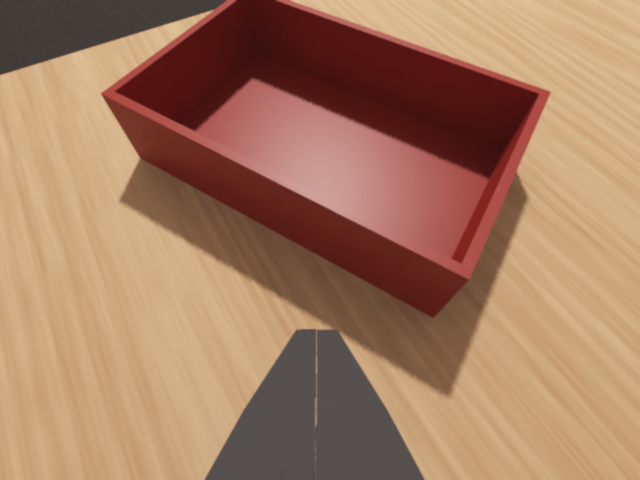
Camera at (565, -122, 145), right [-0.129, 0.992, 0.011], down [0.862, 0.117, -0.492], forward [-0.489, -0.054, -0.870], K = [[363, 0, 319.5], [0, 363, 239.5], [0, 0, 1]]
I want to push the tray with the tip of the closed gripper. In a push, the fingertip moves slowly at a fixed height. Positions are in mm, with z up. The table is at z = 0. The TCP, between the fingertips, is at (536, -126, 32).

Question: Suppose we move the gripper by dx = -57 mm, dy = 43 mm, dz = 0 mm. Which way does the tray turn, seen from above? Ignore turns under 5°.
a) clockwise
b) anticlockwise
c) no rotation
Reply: b
